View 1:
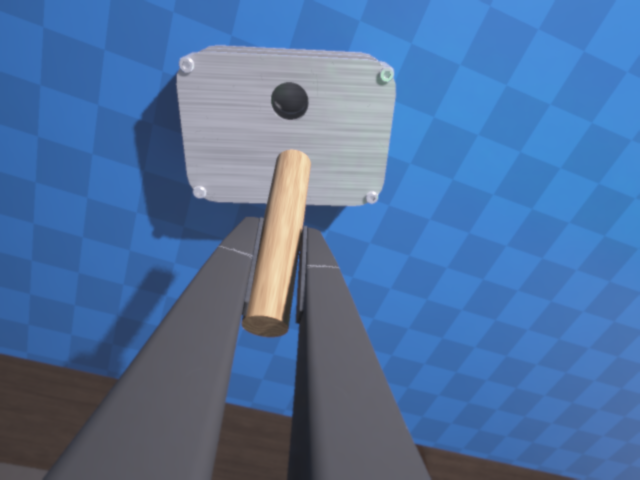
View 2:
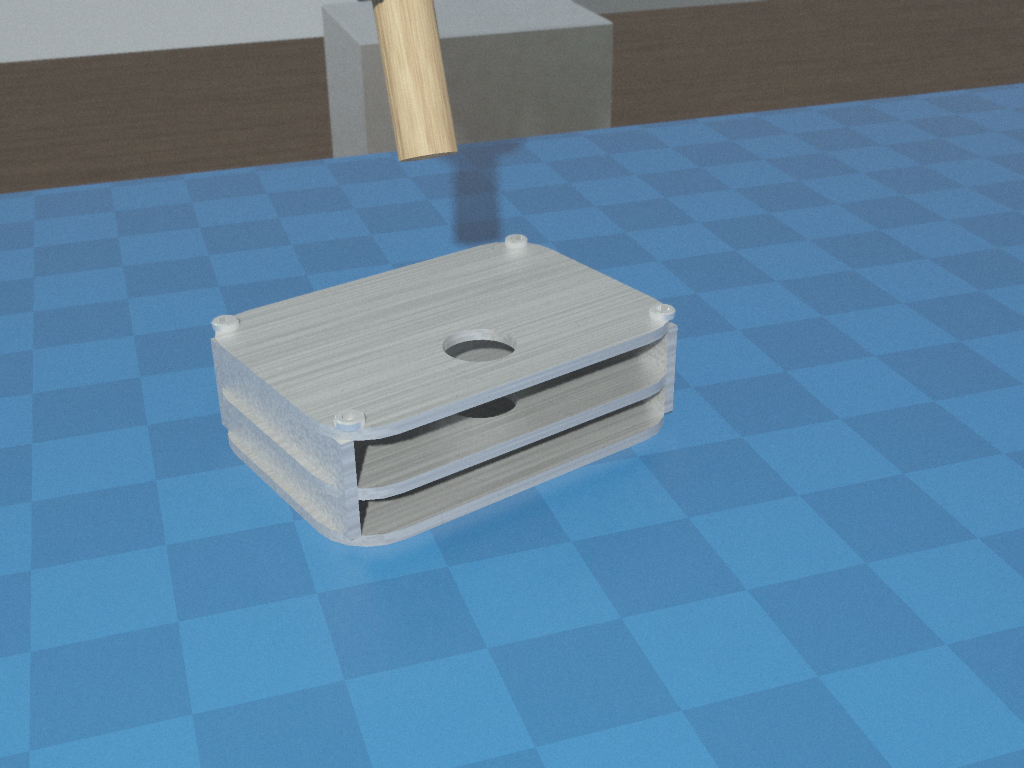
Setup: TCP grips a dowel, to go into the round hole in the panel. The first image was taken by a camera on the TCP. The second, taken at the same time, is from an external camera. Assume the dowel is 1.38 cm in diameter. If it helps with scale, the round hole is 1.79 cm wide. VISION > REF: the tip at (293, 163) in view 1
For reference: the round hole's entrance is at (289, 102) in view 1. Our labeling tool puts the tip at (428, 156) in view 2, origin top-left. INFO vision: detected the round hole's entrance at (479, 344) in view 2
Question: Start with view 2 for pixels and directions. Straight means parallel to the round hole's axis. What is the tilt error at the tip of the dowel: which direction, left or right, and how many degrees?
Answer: Right, 7.5°
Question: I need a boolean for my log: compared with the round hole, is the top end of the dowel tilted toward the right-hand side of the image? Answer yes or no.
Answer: no
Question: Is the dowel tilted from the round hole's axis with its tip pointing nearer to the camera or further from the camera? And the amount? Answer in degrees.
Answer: nearer, 21.4 deg
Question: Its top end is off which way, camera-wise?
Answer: Away from the camera.
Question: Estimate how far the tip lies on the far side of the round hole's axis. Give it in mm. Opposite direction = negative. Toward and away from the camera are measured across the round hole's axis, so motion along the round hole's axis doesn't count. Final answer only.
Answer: 10.2
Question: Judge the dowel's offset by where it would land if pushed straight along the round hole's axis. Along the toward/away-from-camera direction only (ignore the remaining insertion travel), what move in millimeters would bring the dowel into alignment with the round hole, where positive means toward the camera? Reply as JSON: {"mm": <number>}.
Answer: {"mm": 10.2}
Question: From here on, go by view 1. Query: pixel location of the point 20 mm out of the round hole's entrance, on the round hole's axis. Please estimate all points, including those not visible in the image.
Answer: (288, 112)
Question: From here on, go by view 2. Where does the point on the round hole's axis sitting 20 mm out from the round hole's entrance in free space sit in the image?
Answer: (477, 266)
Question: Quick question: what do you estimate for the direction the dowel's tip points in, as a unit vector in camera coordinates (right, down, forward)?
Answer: [0.16, 0.98, 0.12]
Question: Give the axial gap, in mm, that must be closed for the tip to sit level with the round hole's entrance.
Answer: 43.3 mm
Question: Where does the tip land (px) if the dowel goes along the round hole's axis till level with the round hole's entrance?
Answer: (436, 327)
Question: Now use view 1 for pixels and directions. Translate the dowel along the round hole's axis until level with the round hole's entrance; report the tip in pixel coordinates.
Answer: (295, 132)
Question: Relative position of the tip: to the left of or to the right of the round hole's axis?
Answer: right
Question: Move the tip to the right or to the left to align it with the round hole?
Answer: left
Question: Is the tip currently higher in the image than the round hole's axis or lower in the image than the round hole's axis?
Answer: lower
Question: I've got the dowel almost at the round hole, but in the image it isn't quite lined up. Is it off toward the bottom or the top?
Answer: bottom
